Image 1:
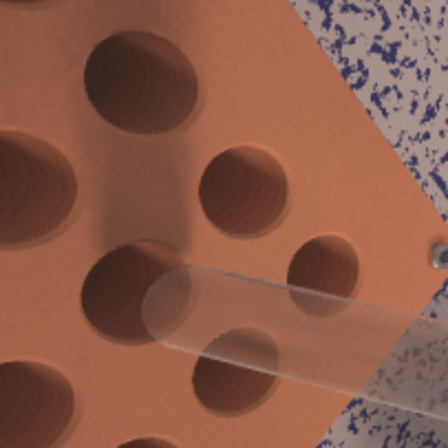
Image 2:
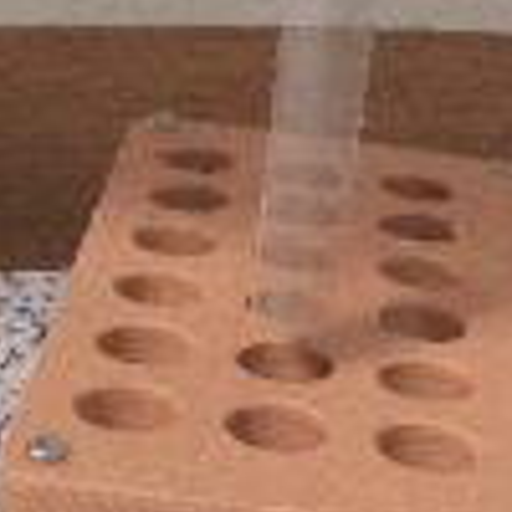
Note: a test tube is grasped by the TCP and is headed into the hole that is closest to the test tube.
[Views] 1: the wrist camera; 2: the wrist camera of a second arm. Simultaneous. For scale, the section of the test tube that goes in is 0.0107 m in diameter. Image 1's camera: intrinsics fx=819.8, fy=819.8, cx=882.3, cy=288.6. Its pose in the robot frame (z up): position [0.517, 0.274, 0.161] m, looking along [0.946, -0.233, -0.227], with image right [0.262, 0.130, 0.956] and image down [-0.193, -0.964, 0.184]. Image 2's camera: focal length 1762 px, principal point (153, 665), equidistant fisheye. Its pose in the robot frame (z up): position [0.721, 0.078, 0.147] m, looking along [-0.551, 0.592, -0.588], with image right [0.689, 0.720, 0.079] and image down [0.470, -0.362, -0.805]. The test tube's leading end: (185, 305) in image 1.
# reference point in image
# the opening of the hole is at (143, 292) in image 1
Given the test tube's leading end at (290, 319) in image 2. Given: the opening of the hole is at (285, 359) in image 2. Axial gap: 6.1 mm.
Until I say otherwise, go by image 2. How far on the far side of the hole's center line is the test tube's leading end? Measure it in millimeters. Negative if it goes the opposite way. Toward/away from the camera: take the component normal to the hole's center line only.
-0.8
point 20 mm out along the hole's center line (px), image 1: (267, 322)
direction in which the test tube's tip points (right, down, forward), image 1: [-0.96, -0.18, 0.23]
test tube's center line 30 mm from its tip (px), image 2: (318, 96)
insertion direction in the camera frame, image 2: [-0.08, 0.80, 0.59]
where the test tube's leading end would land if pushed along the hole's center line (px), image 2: (285, 362)
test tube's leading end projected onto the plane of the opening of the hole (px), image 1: (148, 296)
